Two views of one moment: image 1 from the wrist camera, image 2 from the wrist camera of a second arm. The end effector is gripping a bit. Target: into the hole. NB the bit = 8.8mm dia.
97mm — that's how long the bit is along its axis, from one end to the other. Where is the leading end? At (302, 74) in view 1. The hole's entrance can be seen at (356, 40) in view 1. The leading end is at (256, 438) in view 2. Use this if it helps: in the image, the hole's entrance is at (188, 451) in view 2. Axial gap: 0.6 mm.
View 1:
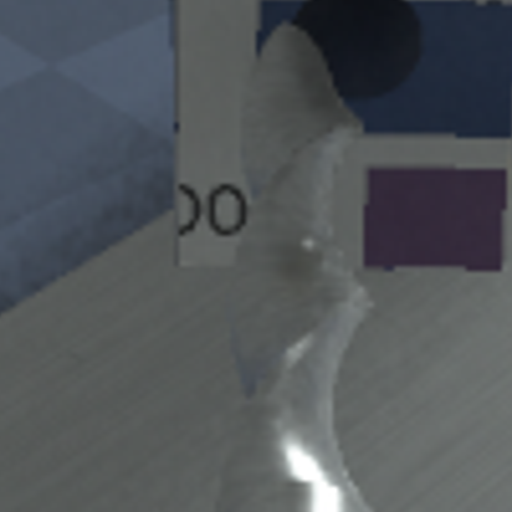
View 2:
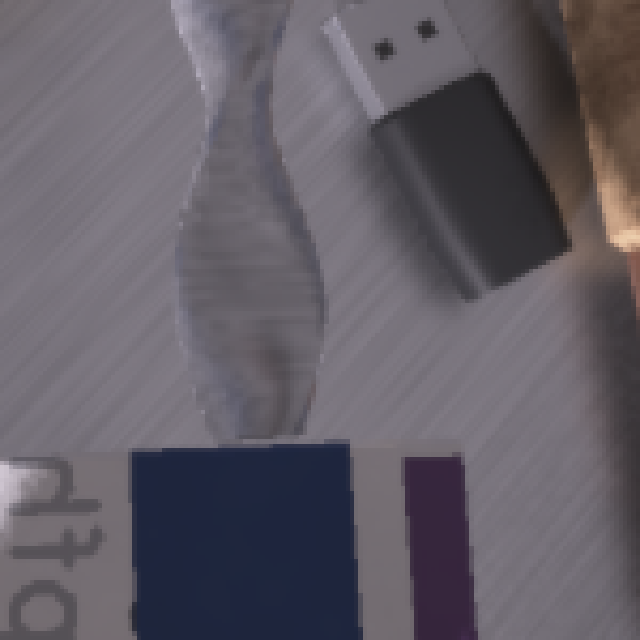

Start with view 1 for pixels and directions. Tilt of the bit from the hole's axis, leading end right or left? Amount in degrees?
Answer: 0°
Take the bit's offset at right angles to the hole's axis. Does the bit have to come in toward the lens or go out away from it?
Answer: in
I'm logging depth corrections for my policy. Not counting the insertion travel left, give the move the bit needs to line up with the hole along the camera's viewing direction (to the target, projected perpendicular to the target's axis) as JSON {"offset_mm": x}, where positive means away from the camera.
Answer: {"offset_mm": -2}
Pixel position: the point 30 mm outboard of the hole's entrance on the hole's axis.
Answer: (362, 257)
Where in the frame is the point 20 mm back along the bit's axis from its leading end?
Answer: (300, 213)
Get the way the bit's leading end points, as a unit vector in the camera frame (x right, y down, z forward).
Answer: [0.02, -0.34, 0.94]
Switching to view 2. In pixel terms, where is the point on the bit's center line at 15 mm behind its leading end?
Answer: (242, 174)
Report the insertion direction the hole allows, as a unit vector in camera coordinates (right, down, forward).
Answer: [0.04, 0.96, -0.27]
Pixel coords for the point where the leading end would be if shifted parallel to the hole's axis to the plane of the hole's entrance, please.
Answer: (257, 449)
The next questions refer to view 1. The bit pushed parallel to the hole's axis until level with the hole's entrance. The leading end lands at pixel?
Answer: (302, 70)
